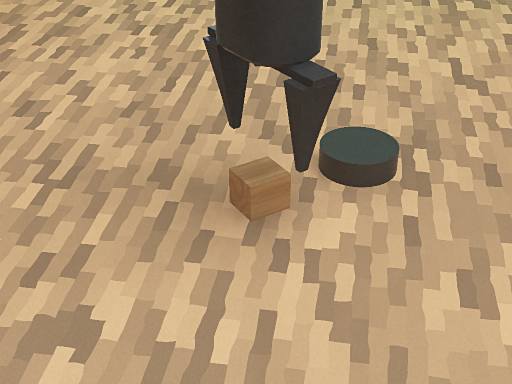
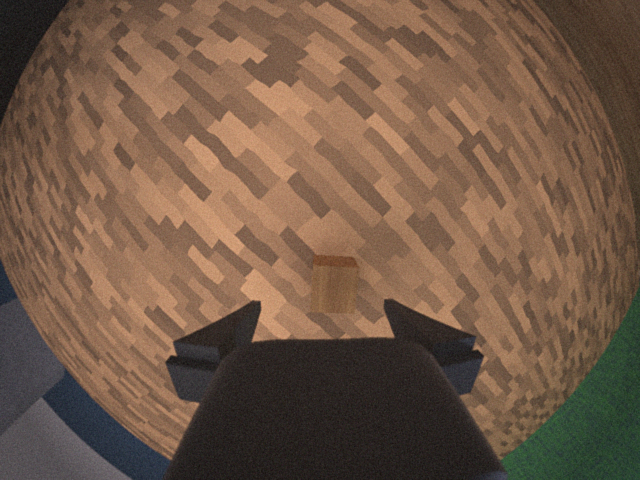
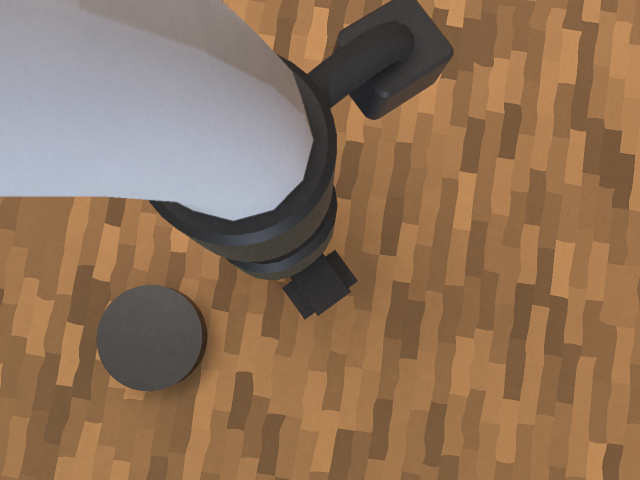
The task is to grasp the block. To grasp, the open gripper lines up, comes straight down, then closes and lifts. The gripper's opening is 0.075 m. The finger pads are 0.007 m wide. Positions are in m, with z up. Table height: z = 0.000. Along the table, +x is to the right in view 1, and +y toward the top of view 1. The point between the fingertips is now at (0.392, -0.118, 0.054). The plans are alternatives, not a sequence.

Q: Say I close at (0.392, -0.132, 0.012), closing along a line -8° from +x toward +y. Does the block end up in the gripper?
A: No.

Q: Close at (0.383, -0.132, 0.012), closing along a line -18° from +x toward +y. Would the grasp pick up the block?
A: No

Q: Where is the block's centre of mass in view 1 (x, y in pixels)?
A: (259, 188)

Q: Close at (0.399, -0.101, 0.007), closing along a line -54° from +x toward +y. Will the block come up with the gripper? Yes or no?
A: Yes

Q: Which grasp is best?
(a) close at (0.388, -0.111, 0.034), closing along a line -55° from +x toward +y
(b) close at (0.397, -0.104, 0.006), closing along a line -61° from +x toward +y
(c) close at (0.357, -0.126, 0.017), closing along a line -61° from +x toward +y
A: (b)

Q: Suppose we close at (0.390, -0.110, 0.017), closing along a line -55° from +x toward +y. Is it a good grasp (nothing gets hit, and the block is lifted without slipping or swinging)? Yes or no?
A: Yes

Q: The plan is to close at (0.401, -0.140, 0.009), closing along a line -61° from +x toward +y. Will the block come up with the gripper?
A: No

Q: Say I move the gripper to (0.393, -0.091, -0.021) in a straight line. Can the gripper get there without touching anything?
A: No

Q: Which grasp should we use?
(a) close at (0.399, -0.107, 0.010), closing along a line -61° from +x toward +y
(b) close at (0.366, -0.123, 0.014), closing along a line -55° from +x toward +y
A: (a)

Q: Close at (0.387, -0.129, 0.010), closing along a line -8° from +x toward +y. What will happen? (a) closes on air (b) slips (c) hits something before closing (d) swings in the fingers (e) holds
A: b
